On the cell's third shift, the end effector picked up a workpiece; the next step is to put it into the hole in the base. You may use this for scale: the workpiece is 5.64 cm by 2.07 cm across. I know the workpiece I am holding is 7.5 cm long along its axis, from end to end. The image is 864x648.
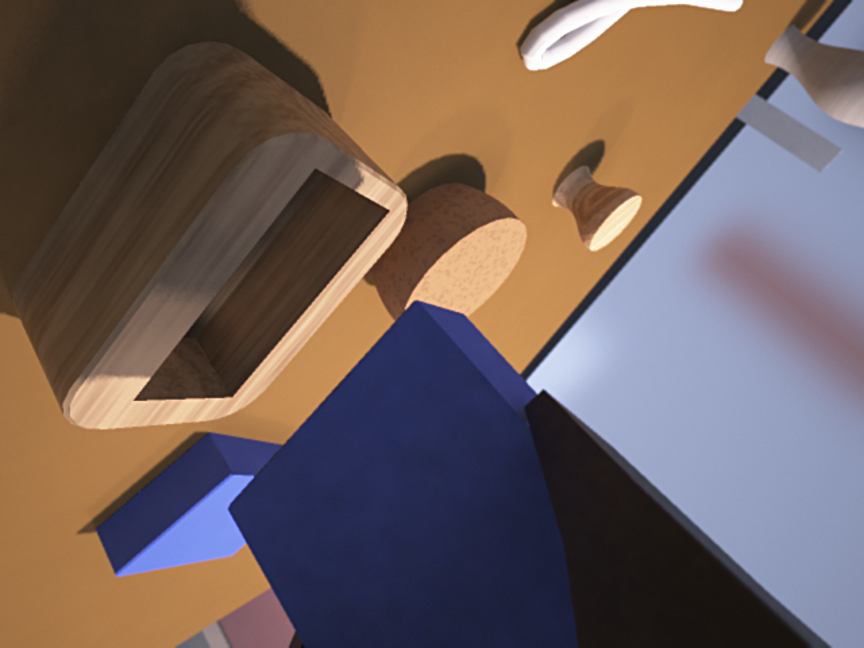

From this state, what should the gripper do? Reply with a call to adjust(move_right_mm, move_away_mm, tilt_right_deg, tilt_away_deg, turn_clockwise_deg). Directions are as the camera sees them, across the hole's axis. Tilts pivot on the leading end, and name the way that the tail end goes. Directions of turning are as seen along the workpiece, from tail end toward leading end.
adjust(-0.7, -1.4, 0, 0, 0)

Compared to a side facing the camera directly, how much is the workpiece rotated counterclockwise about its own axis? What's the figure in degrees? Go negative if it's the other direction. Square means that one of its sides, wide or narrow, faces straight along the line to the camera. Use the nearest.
29
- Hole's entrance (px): (266, 301)
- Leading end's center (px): (346, 406)
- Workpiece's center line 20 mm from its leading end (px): (405, 487)
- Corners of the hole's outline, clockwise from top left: (315, 168), (390, 210), (232, 397), (132, 401)
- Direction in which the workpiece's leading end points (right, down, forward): [-0.61, -0.69, 0.38]
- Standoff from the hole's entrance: 0.030 m
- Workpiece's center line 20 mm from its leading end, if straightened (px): (405, 487)
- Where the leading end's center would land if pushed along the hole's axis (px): (271, 303)
